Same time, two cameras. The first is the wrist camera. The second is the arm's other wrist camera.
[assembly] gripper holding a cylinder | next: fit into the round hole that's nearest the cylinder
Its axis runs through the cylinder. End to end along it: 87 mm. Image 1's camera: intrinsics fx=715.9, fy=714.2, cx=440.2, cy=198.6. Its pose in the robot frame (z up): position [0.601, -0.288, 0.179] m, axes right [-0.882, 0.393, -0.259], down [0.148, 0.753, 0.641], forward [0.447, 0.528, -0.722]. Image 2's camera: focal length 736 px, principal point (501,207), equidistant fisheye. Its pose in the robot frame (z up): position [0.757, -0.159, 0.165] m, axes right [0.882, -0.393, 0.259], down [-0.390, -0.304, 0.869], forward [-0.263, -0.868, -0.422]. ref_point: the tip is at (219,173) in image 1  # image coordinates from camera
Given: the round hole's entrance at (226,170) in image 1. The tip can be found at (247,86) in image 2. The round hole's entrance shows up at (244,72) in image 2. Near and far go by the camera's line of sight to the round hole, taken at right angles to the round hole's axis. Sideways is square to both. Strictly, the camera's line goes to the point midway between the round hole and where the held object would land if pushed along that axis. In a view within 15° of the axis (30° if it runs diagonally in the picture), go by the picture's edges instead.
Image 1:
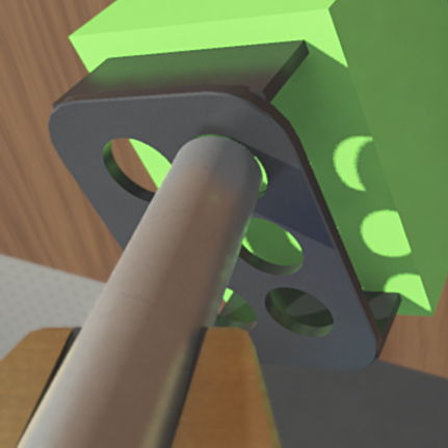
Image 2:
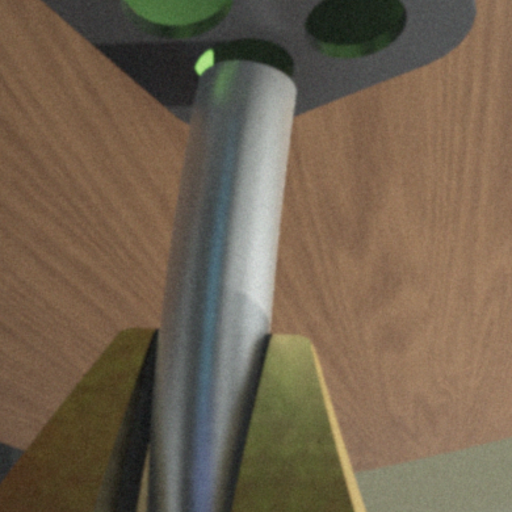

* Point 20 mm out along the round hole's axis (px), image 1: (170,241)
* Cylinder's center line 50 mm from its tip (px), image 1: (125,387)
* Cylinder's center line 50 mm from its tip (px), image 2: (209,395)
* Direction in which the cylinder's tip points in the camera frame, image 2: [0.00, -0.94, 0.35]
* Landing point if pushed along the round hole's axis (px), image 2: (246,75)
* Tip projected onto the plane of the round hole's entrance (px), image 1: (225,165)
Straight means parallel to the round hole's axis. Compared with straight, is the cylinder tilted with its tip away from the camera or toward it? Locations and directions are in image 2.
It's tilted with its tip toward the camera.
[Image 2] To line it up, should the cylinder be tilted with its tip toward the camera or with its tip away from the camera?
Tilt it 9° with its tip away from the camera.
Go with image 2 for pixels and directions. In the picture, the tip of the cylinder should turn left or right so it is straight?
left
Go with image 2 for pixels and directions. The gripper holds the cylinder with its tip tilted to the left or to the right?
The tip is tilted to the right.
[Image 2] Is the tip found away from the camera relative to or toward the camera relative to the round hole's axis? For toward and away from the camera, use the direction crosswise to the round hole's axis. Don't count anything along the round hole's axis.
Away
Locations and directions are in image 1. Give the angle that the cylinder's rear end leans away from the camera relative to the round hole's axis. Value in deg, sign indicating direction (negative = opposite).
-13
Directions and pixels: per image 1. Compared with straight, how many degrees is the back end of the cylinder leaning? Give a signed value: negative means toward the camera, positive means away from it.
-13°
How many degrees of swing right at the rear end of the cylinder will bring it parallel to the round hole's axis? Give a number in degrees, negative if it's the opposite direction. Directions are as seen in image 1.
-9
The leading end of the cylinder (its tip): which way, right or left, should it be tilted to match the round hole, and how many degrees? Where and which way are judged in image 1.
Right, 9°
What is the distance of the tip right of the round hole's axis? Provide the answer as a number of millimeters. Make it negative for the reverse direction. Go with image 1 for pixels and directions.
-0.6
